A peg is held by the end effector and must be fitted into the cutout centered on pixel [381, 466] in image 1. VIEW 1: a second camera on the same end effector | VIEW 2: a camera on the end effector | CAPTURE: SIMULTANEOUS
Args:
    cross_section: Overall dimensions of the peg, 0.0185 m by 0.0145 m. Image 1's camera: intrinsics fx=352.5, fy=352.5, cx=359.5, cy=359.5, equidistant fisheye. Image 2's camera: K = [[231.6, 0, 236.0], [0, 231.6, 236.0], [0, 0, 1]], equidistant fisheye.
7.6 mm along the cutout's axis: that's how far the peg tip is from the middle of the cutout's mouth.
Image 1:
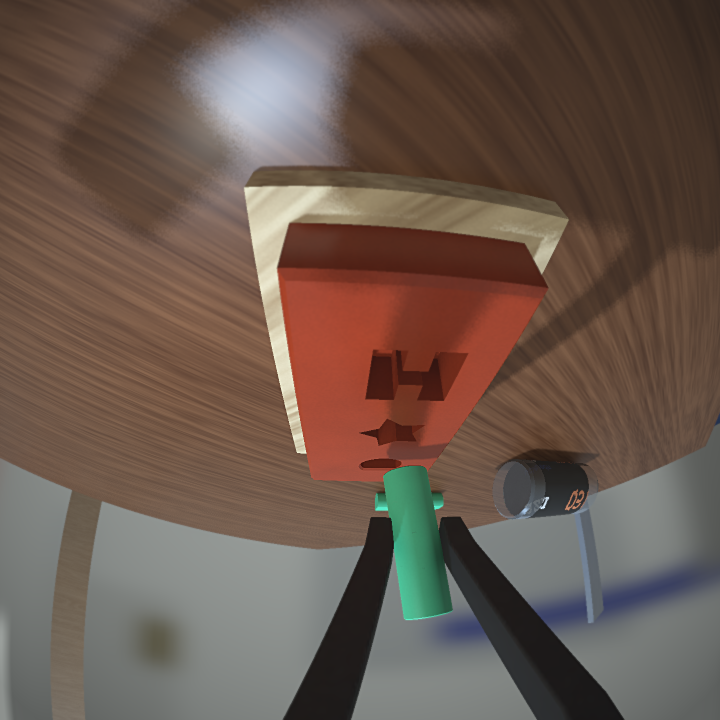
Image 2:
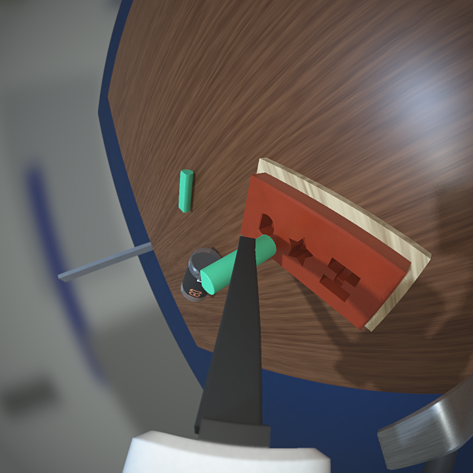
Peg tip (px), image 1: [404, 472]
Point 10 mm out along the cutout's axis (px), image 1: [381, 486]
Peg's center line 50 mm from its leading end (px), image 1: [424, 591]
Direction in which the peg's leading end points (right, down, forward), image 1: [-0.11, -0.79, 0.60]
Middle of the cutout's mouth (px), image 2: [264, 225]
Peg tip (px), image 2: [267, 245]
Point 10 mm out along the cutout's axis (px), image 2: [256, 228]
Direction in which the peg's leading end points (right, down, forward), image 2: [0.75, -0.39, 0.53]
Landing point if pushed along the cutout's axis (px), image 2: [273, 242]
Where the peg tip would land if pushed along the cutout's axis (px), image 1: [403, 456]
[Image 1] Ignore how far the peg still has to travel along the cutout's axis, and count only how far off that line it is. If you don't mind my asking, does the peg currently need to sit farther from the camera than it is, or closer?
farther
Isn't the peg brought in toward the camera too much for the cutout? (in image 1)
Yes
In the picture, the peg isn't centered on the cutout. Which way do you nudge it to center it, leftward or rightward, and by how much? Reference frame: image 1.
Leftward, 10 mm
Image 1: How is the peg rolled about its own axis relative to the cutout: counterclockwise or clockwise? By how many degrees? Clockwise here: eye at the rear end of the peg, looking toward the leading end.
Counterclockwise, 3°
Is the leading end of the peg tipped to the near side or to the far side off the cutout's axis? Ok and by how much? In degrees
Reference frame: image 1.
Far side, 1°
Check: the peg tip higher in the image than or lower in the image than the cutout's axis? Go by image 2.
Lower
